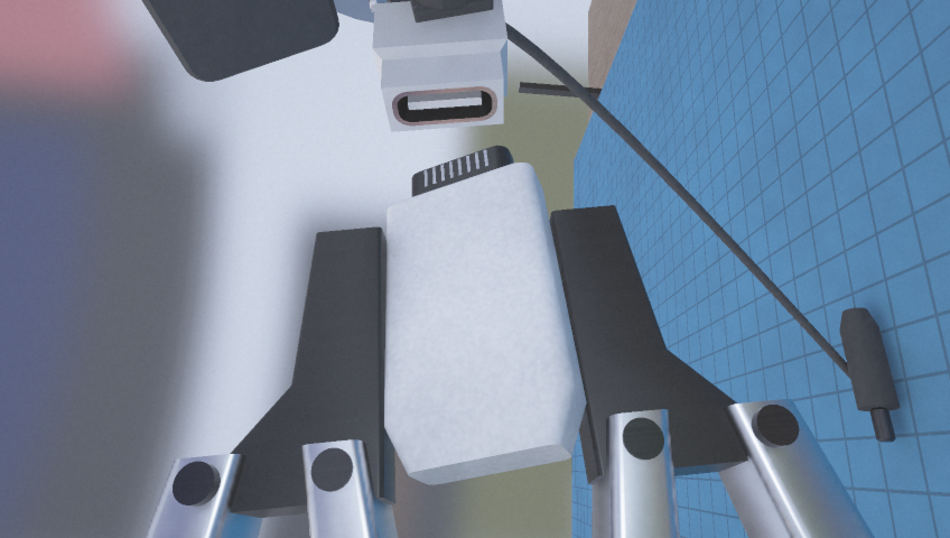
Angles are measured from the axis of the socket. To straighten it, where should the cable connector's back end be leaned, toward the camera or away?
It should be leaned away from the camera.
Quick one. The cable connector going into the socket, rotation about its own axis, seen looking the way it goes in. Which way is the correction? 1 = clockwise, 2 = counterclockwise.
1
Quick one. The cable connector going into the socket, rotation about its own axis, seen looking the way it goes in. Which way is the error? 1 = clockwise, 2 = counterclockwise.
2
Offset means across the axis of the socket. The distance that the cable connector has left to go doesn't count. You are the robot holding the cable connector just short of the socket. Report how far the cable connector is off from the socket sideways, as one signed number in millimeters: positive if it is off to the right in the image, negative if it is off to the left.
+2.3 mm
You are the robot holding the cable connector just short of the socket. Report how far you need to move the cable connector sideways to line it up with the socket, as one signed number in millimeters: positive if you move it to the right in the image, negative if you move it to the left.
-2.3 mm
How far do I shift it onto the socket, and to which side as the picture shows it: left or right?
2.3 mm to the left
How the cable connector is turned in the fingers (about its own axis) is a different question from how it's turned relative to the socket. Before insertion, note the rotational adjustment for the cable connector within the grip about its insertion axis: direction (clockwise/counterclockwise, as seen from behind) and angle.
Clockwise, 19°
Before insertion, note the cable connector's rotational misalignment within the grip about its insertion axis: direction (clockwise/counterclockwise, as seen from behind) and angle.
Counterclockwise, 19°
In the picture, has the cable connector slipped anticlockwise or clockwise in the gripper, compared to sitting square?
anticlockwise
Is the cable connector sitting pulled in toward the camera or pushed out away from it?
Pulled in toward the camera, 3.0 mm.
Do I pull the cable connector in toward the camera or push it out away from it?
Push it out away from the camera, 3.0 mm.
